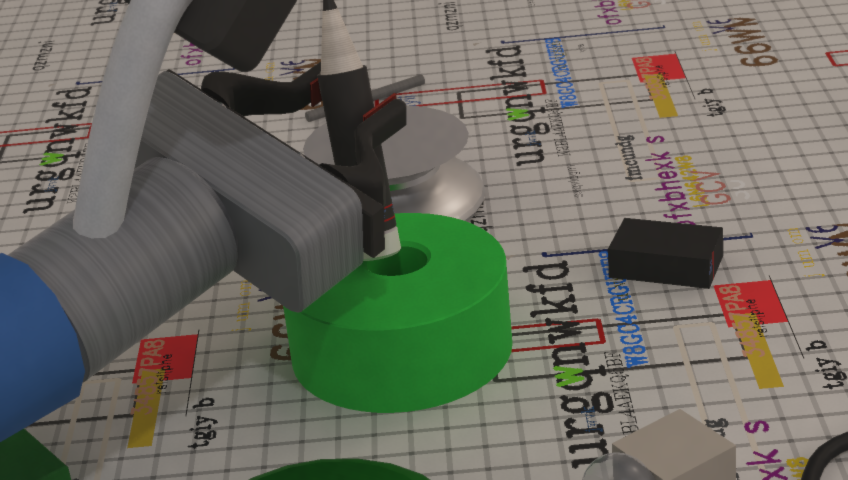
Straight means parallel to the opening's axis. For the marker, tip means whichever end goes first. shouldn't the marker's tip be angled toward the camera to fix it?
no
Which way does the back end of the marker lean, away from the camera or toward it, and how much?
Away from the camera, 17.6 degrees.
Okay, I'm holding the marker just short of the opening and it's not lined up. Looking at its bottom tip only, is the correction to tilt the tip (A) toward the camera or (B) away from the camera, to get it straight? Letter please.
B
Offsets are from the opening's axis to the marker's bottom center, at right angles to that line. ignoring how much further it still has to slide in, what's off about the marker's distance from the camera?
it's too close
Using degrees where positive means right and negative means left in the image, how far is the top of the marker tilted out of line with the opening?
-4.2°
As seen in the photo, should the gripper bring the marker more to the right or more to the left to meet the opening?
It should bring it more to the right.
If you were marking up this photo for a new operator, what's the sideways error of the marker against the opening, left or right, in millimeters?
Left, 6.1 mm
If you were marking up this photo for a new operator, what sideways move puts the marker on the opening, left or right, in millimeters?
Right, 6.1 mm
